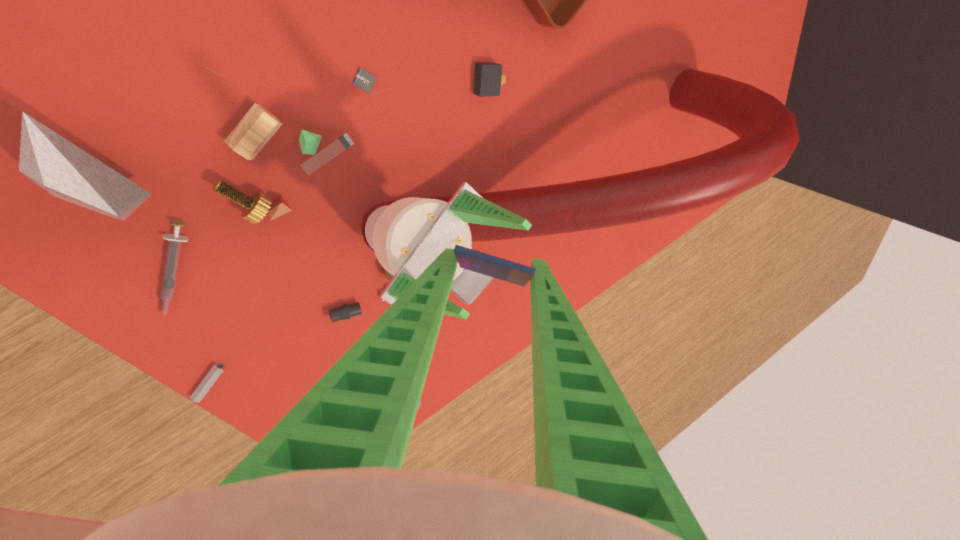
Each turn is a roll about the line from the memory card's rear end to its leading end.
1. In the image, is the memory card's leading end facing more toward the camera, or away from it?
Away
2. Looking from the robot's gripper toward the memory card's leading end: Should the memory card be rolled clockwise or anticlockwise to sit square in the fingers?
Anticlockwise
